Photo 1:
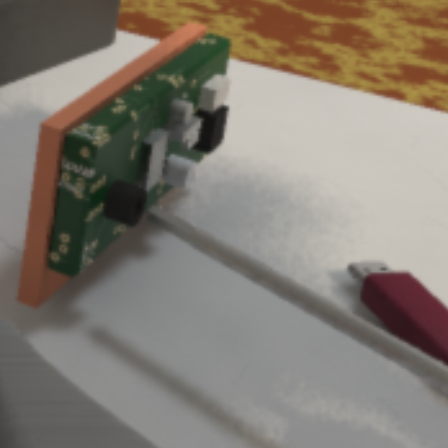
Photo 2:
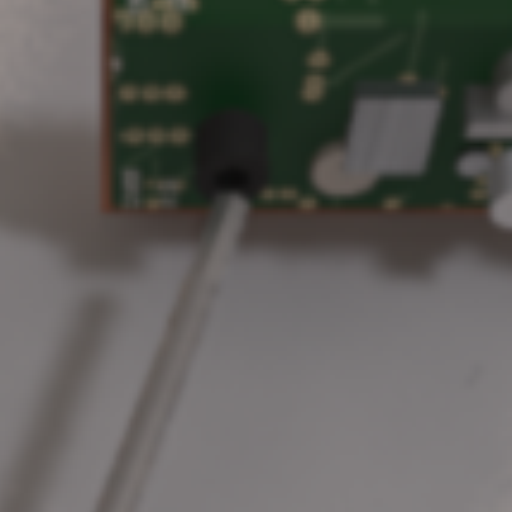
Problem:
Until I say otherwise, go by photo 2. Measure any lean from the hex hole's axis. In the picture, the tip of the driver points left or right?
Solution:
right
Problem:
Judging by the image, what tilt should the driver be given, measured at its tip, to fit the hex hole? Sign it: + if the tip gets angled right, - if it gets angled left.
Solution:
-19°
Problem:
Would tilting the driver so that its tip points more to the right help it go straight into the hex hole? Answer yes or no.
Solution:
no
